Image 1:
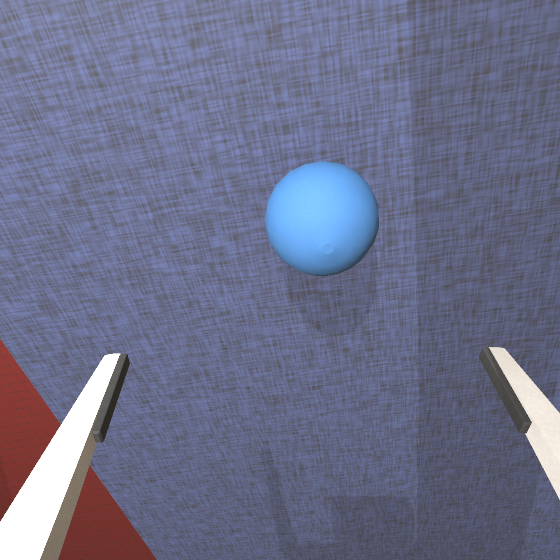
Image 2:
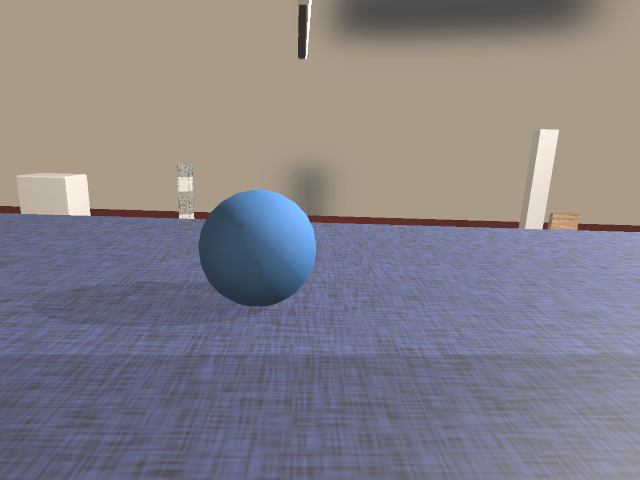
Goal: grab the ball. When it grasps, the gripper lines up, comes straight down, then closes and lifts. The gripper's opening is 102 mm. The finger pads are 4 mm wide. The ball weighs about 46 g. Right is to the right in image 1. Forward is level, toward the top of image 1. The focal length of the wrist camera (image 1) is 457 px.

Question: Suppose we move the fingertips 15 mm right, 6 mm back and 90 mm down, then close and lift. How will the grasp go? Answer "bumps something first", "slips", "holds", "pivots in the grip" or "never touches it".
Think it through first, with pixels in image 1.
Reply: Open fingertips: (213, 224) and (435, 222)
Their height above the table: 30 mm
Way in: clear.
The fingers overlap it by 22 mm from their tips.
Width at the pads: 51 mm
Once gripped, the pads press on it about 10° from head-on.
Weight: about 46 g
Center of mass: (321, 219), 1 mm horizontally from the middle of where it's gripped
The pads can hold that.
Answer: holds

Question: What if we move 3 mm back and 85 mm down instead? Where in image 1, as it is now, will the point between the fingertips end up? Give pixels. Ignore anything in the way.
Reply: (292, 223)

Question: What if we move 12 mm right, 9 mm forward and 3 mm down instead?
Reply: (347, 323)

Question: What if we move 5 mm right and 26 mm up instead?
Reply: (332, 430)

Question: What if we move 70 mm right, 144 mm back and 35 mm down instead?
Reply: (422, 501)

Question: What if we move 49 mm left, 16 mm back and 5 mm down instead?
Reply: (150, 383)

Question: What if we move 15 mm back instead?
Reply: (304, 389)

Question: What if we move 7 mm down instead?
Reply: (304, 337)

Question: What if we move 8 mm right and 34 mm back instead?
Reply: (326, 428)
